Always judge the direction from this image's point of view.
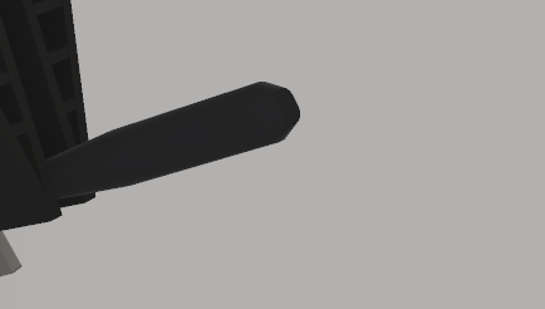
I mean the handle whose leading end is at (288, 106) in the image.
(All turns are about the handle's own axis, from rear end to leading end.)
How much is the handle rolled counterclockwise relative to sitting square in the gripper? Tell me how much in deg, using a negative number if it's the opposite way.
6.7
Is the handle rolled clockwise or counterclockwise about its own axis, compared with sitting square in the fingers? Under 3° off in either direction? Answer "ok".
counterclockwise
